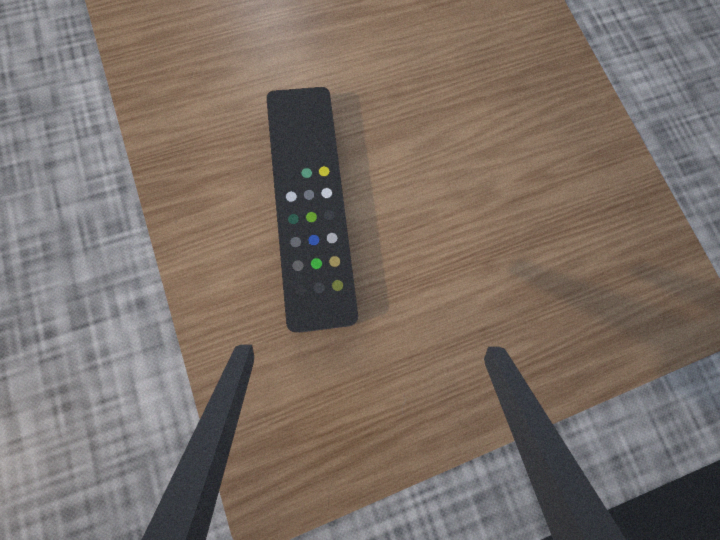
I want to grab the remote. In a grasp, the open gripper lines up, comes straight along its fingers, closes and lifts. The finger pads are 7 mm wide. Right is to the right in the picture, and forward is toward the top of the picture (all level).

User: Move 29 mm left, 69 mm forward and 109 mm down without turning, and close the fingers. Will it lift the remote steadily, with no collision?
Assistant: Yes.

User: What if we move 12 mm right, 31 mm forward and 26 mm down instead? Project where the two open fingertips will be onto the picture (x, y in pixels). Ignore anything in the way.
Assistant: (302, 274) and (483, 277)

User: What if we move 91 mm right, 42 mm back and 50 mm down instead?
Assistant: (473, 439) and (636, 438)

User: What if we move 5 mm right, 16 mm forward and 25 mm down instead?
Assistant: (282, 309) and (471, 311)

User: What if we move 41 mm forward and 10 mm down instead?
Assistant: (266, 241) and (468, 246)
